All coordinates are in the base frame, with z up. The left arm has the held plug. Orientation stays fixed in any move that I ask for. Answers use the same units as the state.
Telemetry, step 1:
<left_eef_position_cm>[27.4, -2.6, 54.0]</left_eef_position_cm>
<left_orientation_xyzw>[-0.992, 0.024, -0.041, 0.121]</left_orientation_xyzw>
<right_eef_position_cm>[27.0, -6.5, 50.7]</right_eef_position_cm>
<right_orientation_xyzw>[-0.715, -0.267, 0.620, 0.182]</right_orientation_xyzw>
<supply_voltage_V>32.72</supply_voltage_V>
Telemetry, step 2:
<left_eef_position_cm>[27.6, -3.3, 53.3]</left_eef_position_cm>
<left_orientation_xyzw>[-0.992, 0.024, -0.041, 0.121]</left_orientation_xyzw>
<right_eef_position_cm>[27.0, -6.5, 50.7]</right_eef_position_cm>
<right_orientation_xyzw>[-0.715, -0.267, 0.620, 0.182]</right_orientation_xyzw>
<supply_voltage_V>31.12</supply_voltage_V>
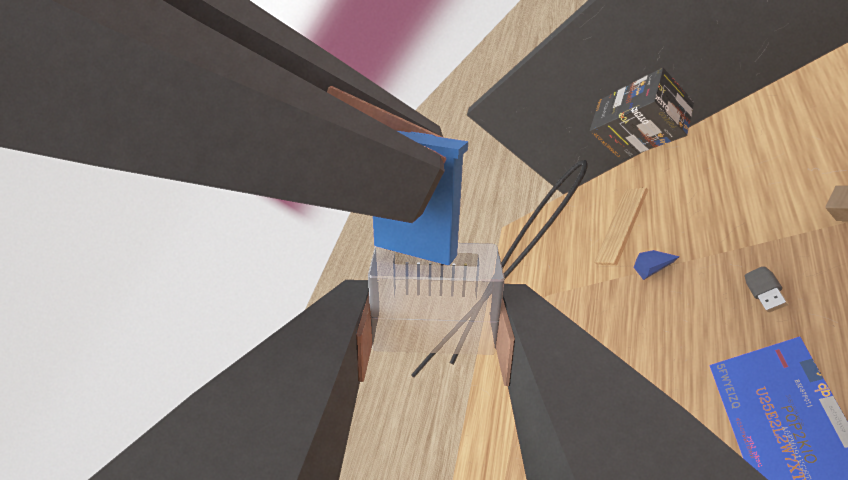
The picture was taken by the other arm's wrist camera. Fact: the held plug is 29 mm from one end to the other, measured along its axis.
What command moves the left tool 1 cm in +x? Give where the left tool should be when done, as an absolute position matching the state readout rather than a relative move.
[28.6, -3.3, 53.3]
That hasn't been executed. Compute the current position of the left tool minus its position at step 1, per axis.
[0.2, -0.7, -0.7]
